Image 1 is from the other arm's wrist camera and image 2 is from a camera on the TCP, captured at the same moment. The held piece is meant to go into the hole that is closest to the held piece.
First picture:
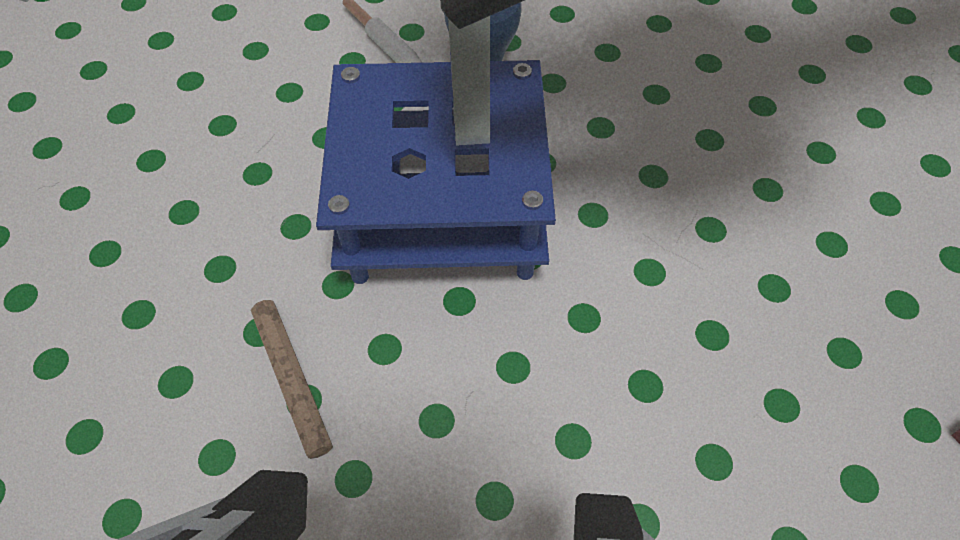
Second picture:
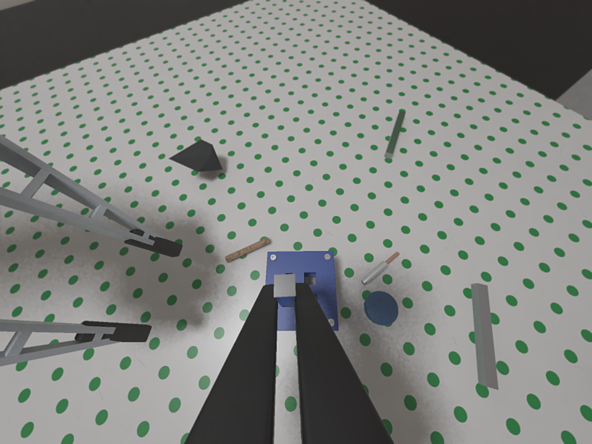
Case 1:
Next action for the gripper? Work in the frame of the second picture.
Swing the held piece's back end 5 deg to the left, pivoting on its leading end. Turn it 3 deg clockwise, as seen from its back end. Then push it straight in.
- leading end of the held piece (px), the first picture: (471, 132)
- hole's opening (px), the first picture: (471, 161)
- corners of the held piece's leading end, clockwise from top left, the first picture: (454, 121), (487, 119), (490, 143), (456, 145)
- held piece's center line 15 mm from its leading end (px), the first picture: (470, 84)
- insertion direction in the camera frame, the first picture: [0.00, 0.51, 0.86]
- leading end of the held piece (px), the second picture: (287, 299)
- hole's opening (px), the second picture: (288, 300)
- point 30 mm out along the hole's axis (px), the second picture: (283, 297)
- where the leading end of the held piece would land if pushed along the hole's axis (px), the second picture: (288, 300)
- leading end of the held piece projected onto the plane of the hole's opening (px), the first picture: (472, 161)
